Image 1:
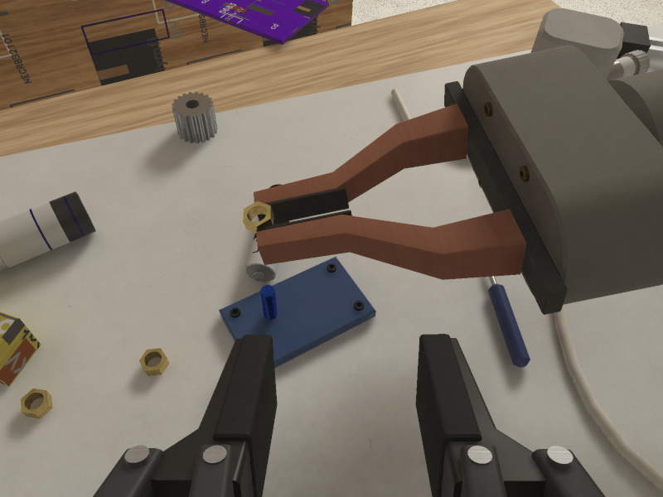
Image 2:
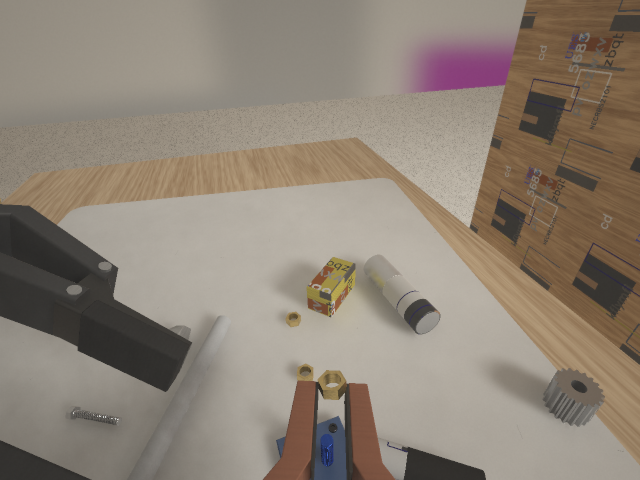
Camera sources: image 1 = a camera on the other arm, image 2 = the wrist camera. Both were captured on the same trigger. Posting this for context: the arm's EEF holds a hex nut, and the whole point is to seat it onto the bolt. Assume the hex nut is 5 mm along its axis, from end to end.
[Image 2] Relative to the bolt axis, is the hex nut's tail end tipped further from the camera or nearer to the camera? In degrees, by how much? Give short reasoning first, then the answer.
Bottom at (332, 389)
10 mm back along its center line: (330, 370)
If it were straight, that would be at (332, 373)
The difference has a component of 4.2 px further from the camera
At about 2.37 px/mm, that's 4.2 / 2.37 = 1.8 mm
Its tail end leans asin(1.8 / 10) = 10° that way, so its bottom points nearer to the camera
=> Further, 10 degrees
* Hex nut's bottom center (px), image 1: (260, 222)
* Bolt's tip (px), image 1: (267, 290)
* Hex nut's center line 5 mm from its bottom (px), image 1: (256, 213)
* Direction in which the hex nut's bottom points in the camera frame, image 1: [0.14, 0.53, 0.83]
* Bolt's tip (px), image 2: (326, 440)
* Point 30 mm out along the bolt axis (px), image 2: (325, 402)
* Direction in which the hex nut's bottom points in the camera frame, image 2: [0.08, 0.91, 0.40]
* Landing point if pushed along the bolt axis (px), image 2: (333, 440)
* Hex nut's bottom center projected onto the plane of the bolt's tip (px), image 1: (267, 284)
